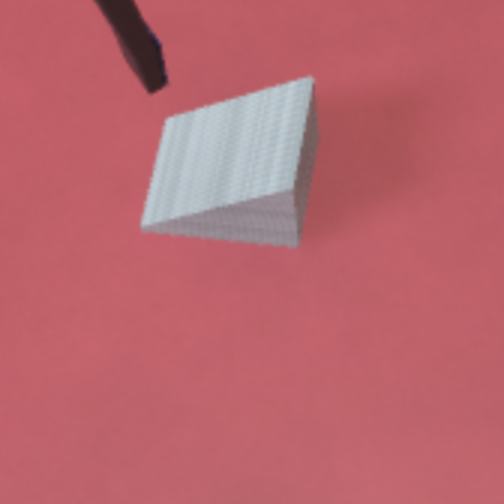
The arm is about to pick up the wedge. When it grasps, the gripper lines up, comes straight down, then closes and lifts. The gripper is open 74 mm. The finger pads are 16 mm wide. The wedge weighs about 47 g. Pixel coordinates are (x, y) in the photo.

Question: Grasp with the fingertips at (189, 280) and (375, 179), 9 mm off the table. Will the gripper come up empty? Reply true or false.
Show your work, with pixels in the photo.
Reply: Way in: clear.
The fingers overlap it by 28 mm from their tips.
They meet a corner or a slope.
That's too steep for friction to hold.
Answer: true
